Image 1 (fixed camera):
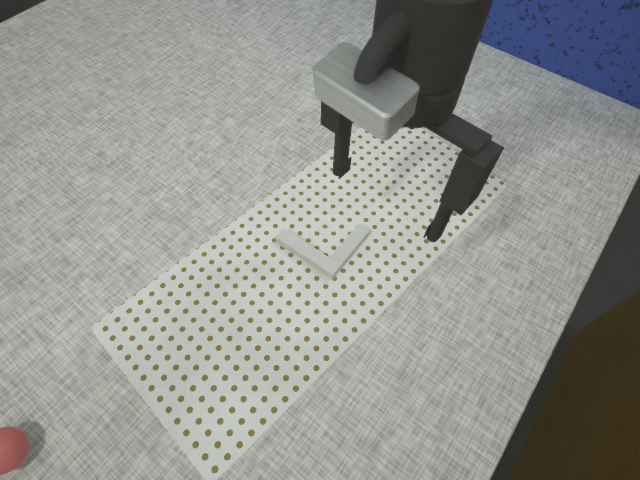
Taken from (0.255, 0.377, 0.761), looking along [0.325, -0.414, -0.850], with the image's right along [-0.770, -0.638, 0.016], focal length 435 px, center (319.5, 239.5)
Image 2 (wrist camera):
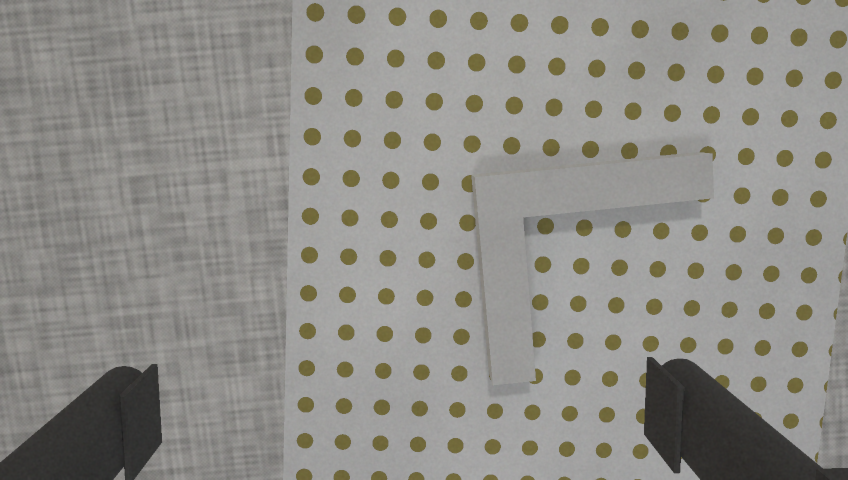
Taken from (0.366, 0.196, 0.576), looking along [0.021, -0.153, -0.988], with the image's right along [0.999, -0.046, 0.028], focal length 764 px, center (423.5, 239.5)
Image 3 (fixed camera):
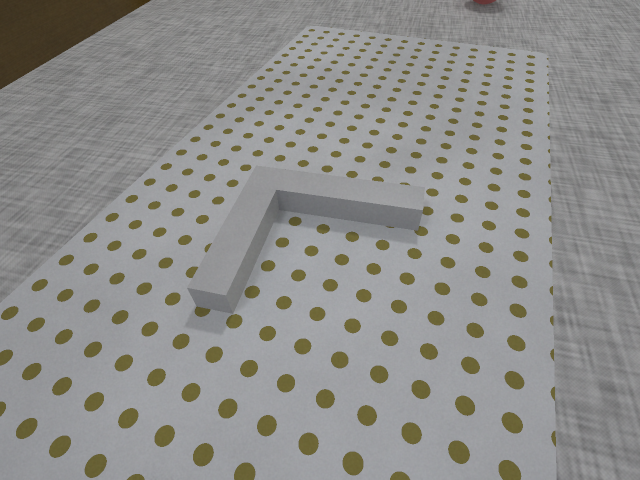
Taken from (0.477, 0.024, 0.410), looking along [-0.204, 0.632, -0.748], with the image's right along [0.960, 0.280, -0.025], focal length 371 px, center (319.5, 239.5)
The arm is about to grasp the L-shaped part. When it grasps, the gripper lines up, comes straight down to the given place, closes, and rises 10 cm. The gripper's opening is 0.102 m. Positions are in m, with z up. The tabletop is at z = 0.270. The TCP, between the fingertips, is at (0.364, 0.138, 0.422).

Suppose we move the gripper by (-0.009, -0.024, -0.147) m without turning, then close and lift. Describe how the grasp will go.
A finger hits the L-shaped part on the way in.
